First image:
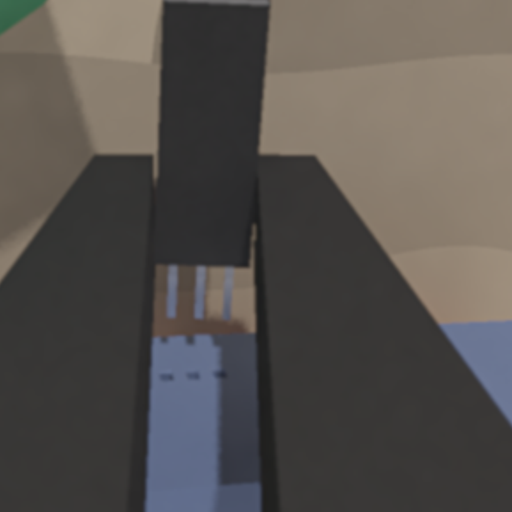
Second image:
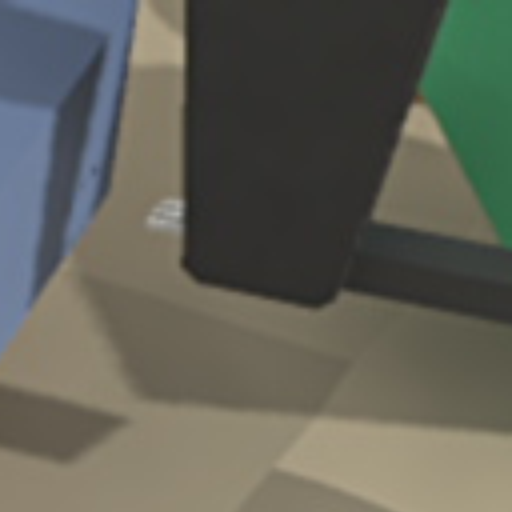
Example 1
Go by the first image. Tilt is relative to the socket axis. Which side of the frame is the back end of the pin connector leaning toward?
Left
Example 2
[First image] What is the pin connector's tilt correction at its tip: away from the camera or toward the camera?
The tip needs 3.9° toward the camera.
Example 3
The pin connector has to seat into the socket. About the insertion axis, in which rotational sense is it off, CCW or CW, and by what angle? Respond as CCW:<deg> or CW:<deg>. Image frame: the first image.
CW:13.6
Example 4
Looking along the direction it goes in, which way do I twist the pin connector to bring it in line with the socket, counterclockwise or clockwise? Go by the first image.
Twist it 13.6° counterclockwise.
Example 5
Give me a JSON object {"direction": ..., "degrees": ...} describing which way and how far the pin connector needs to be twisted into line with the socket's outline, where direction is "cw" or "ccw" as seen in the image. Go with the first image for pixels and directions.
{"direction": "ccw", "degrees": 13.6}
